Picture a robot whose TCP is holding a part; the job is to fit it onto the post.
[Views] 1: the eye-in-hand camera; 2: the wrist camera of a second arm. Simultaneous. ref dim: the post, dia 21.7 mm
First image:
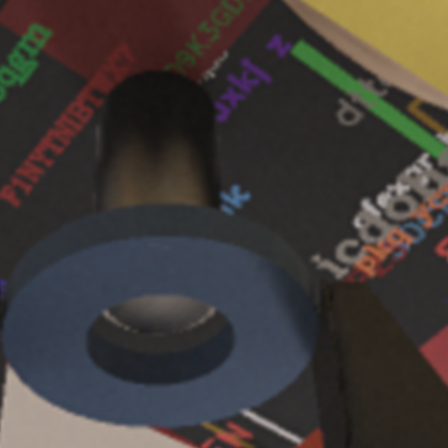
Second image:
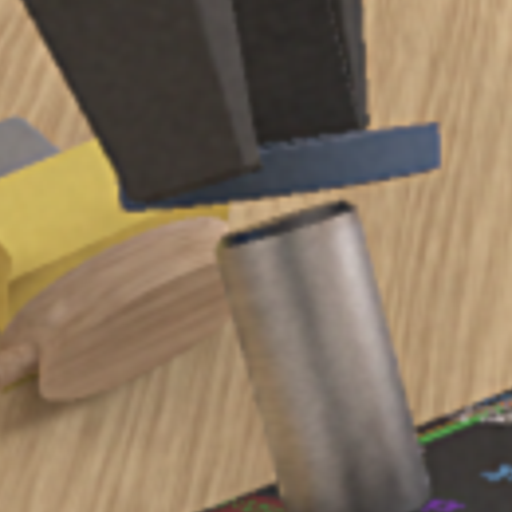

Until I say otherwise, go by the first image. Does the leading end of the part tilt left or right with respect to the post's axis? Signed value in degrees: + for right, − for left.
-2

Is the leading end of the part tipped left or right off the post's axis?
Left

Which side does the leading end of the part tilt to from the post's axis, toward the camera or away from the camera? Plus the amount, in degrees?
Toward, 10°

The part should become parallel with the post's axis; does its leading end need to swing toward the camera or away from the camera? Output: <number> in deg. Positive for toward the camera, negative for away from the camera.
-10
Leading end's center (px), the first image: (159, 309)
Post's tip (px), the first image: (157, 290)
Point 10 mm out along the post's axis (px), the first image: (157, 334)
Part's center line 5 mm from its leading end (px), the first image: (160, 335)
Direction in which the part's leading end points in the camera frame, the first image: [-0.03, -0.80, 0.59]
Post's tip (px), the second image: (281, 217)
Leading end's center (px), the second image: (274, 188)
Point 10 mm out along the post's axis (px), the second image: (264, 153)
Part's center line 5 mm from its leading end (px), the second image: (271, 155)
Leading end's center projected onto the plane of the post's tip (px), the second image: (282, 217)
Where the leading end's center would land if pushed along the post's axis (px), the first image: (159, 290)

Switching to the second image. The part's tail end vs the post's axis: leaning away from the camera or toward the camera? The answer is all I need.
Toward

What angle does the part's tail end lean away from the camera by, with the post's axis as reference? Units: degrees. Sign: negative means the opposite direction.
-2
